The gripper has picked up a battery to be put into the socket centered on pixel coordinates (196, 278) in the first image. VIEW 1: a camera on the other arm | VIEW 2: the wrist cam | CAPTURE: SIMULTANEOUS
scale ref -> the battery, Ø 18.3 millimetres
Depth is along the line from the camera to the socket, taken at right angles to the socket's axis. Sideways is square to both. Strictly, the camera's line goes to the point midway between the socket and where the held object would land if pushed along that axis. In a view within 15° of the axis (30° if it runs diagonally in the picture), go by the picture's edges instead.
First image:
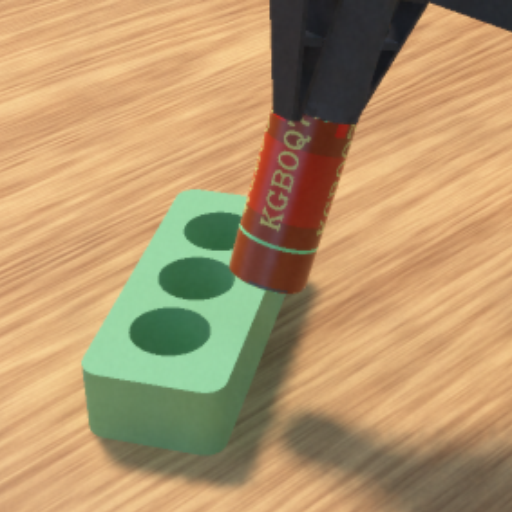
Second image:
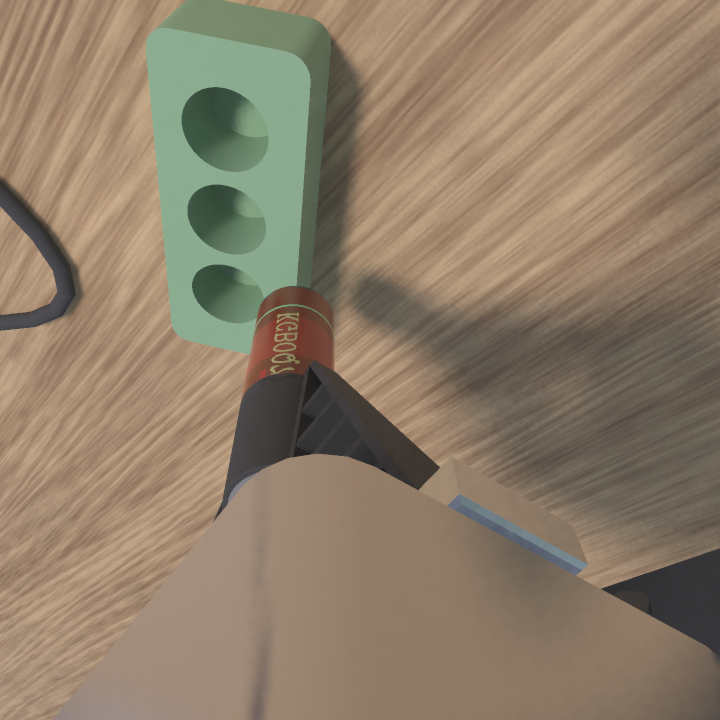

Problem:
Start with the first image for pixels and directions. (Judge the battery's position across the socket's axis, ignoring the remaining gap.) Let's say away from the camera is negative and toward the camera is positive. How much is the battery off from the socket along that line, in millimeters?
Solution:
+19 mm

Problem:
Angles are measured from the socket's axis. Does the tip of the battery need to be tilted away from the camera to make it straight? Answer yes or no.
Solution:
yes

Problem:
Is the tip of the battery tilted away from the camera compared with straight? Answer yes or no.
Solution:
no
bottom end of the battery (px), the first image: (267, 277)
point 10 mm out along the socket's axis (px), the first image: (195, 242)
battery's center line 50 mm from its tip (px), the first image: (334, 48)
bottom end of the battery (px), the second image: (295, 319)
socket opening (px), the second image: (226, 220)
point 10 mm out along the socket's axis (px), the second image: (212, 245)
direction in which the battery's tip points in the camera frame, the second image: [-0.03, -0.52, 0.85]
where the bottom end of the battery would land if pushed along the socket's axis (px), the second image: (309, 286)
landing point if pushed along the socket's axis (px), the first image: (265, 323)

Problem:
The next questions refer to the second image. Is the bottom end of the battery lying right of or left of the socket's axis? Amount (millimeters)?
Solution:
right, 25 mm

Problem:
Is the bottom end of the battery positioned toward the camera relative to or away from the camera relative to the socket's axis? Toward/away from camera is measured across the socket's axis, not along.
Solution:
away

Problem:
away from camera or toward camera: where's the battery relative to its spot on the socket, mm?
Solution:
away from camera, 7 mm
